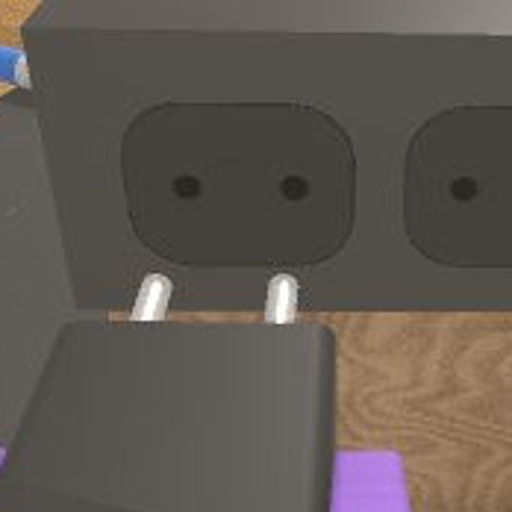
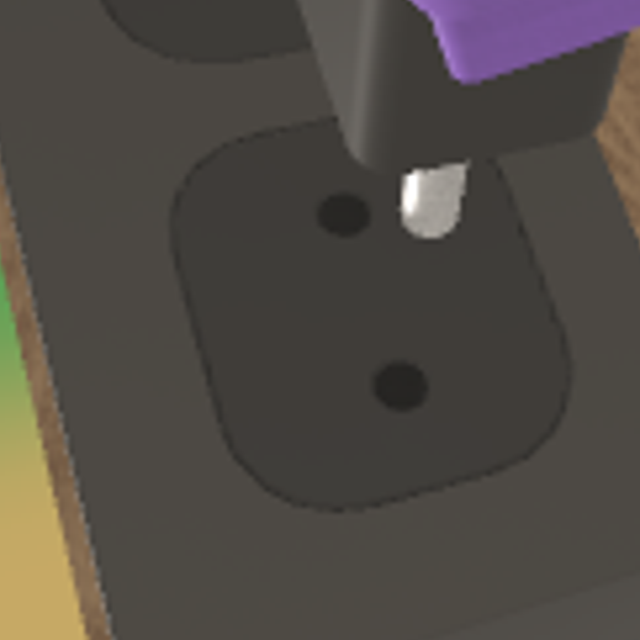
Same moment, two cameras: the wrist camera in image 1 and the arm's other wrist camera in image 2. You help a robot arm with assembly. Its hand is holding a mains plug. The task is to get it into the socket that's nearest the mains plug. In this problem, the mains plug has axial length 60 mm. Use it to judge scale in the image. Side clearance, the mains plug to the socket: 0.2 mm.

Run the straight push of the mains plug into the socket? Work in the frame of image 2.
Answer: Yes. It's lined up and straight, so slide it straight in.
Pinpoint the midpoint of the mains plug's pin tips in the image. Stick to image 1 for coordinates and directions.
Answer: (221, 284)
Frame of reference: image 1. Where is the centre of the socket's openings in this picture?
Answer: (240, 188)
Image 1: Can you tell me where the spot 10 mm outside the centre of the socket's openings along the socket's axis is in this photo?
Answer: (234, 217)
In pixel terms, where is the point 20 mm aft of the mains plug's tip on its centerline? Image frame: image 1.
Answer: (203, 367)
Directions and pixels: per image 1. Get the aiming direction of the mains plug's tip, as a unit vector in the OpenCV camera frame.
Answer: [-0.04, -0.56, 0.83]
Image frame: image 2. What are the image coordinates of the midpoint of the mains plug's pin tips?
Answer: (393, 118)
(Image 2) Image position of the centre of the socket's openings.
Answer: (372, 296)
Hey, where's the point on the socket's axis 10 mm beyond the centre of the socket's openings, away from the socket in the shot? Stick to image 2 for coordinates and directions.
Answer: (378, 242)
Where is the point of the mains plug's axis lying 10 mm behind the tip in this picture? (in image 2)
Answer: (402, 44)
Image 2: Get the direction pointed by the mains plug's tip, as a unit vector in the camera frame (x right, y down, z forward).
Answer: [-0.24, 0.53, 0.82]
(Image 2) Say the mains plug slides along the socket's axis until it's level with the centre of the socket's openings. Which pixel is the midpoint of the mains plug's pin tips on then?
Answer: (373, 294)
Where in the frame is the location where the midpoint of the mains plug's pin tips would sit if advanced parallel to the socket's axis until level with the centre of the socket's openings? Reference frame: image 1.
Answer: (241, 189)
